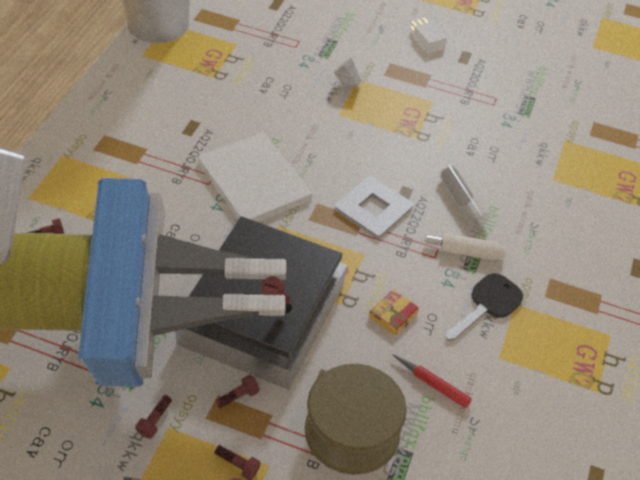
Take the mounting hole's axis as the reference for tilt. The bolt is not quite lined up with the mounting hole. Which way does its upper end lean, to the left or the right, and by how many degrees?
To the left, 20.2°
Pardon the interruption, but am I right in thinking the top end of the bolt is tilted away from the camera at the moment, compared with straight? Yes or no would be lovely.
No
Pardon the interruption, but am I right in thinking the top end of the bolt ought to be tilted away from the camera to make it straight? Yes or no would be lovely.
Yes
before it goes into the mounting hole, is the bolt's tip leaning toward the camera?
no
